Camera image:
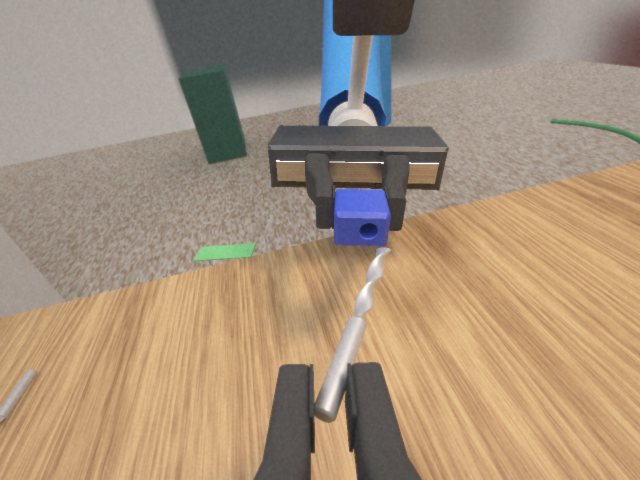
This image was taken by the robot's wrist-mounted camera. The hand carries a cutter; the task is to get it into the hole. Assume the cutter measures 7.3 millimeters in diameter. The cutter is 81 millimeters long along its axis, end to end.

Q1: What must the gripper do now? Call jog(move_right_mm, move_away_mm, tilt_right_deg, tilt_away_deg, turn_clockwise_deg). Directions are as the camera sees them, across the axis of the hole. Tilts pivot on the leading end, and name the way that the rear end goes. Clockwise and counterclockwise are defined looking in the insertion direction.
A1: jog(-5.8, -4.0, 19, 0, 0)
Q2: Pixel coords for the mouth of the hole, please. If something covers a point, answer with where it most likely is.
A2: (368, 231)
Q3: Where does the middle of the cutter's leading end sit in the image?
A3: (383, 250)
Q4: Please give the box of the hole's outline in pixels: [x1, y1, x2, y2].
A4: [359, 224, 377, 238]
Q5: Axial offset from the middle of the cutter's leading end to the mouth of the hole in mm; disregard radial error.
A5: 12.0 mm
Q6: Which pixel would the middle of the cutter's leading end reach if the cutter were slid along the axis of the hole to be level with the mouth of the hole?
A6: (381, 236)
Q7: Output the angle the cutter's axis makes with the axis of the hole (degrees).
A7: 19°
